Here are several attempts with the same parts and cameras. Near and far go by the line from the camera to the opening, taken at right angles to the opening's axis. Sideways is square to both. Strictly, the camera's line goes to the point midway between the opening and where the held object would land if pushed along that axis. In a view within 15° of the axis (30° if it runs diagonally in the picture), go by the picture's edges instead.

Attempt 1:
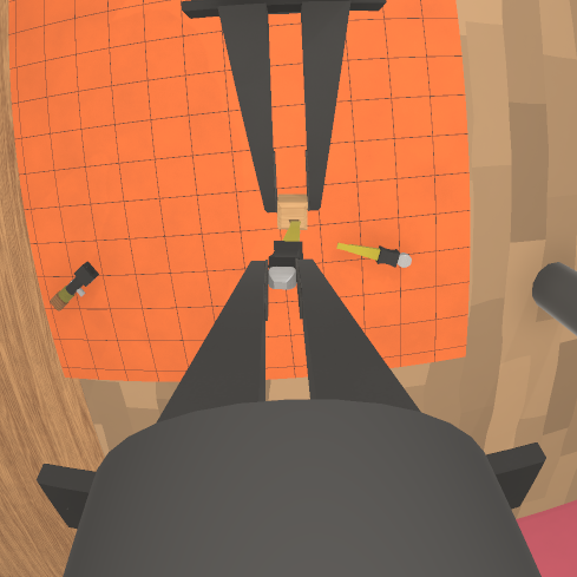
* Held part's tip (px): [296, 223]
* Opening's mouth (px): [293, 222]
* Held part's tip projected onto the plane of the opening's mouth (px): [295, 221]

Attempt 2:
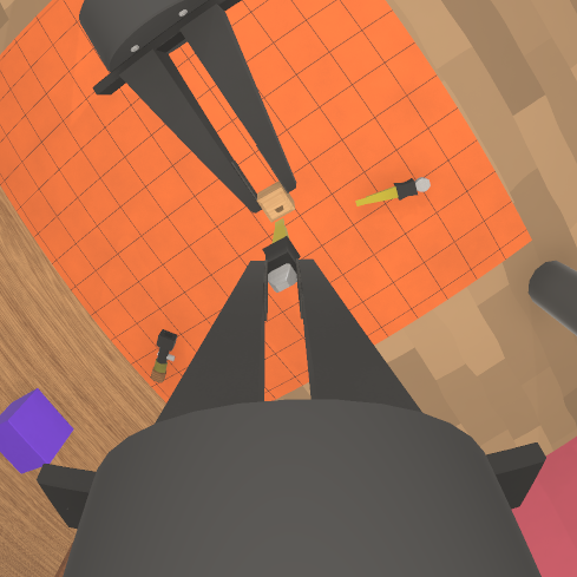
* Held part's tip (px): [280, 222]
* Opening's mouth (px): [279, 209]
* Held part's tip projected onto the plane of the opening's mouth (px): [279, 209]

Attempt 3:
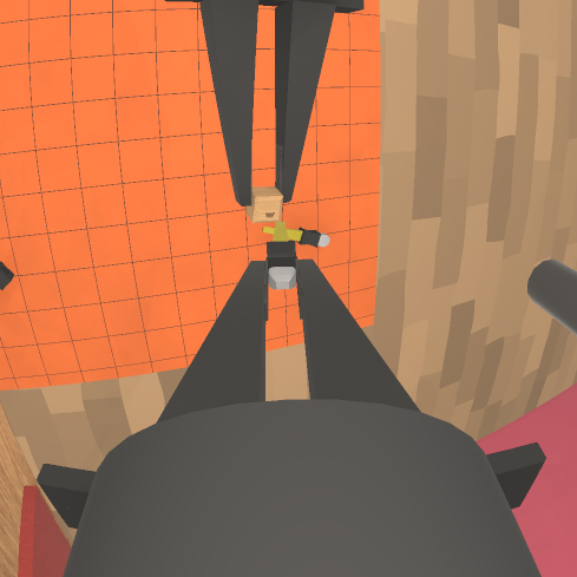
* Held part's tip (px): [280, 223]
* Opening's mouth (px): [269, 215]
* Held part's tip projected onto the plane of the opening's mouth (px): [273, 214]

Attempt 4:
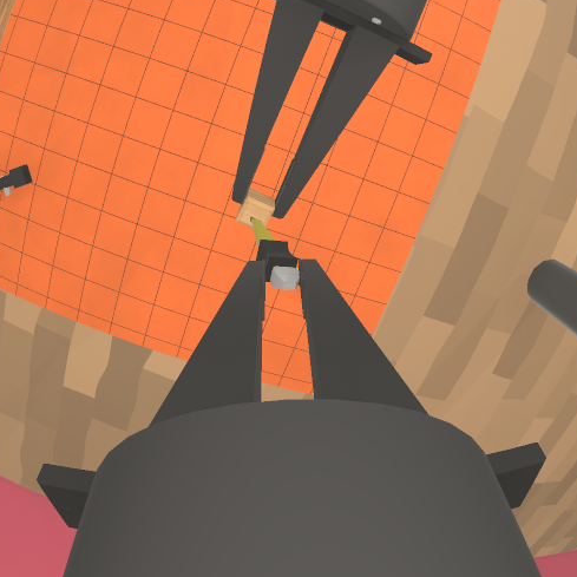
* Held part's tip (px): [255, 221]
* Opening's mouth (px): [254, 220]
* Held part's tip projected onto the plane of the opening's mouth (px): [255, 218]

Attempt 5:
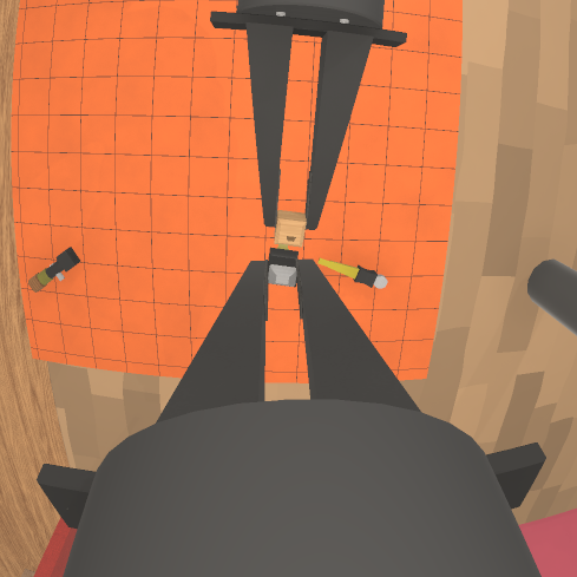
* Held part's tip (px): [282, 246]
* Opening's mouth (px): [291, 238]
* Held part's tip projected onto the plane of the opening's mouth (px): [282, 237]

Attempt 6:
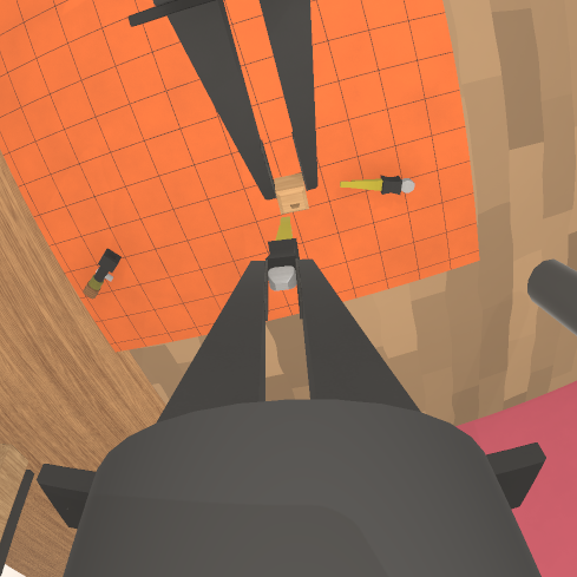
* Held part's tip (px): [286, 219]
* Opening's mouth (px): [295, 206]
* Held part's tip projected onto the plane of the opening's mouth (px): [284, 206]

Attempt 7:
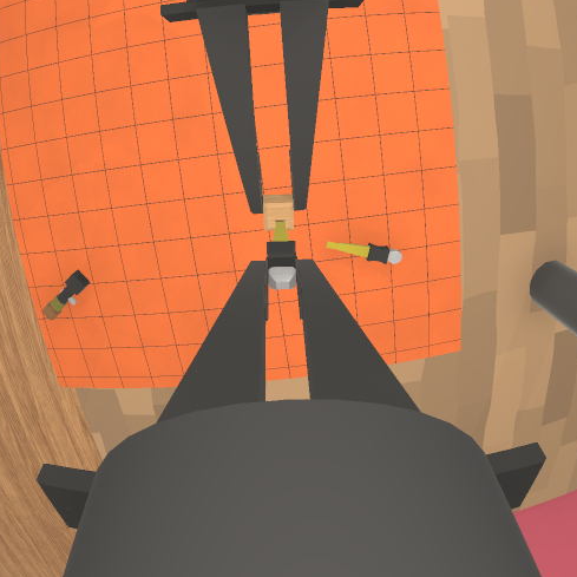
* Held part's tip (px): [280, 223]
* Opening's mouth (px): [280, 222]
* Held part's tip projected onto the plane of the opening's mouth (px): [280, 222]

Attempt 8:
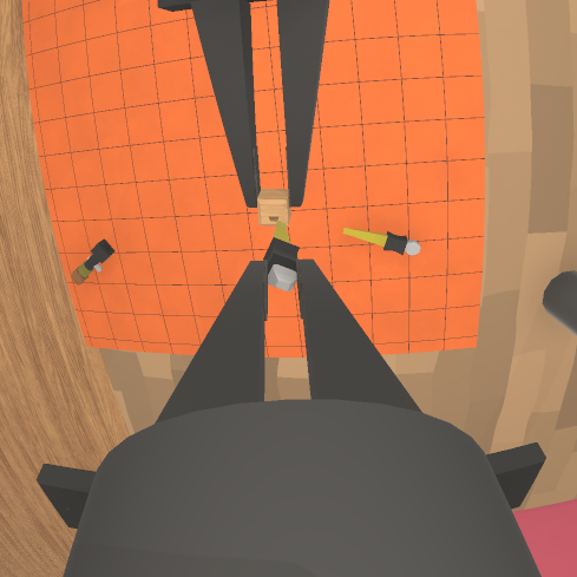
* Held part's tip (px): [280, 223]
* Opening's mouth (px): [273, 219]
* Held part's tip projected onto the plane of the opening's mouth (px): [280, 223]
